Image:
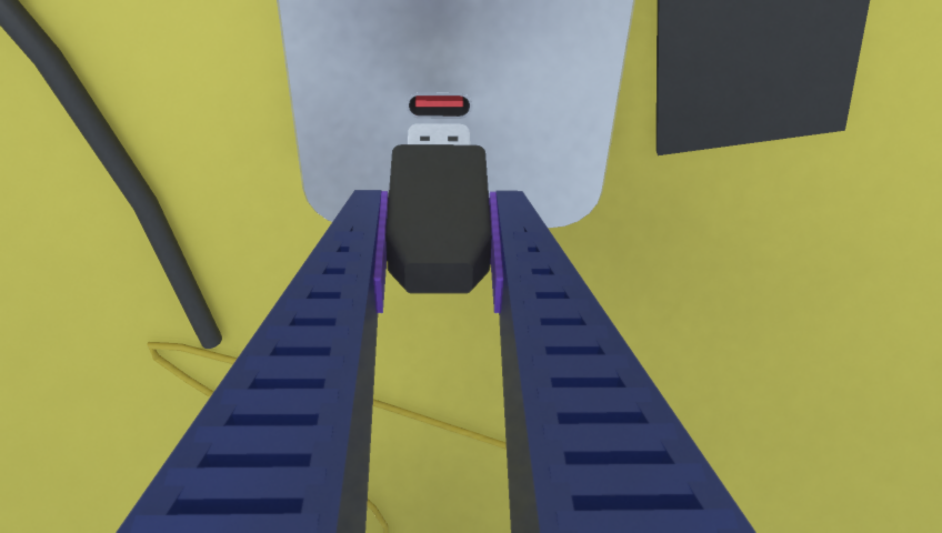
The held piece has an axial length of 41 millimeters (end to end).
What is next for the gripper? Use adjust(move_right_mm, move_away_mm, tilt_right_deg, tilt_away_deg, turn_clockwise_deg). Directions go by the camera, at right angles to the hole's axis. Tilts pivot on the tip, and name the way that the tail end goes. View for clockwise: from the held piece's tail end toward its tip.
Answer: adjust(0.1, 0.0, 0, 0, 0)
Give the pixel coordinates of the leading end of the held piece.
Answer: x=438, y=132
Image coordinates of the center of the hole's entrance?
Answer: x=439, y=105
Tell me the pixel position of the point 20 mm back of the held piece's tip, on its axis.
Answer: x=438, y=196
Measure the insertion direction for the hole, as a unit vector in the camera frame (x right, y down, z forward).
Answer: [-0.03, -0.67, 0.74]
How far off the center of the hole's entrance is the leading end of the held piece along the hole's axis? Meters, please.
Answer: 0.0098 m
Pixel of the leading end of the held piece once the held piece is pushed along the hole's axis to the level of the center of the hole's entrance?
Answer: x=439, y=105
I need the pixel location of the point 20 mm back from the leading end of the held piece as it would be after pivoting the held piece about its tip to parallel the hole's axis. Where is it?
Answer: x=438, y=196
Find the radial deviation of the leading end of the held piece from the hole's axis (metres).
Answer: 0.0001
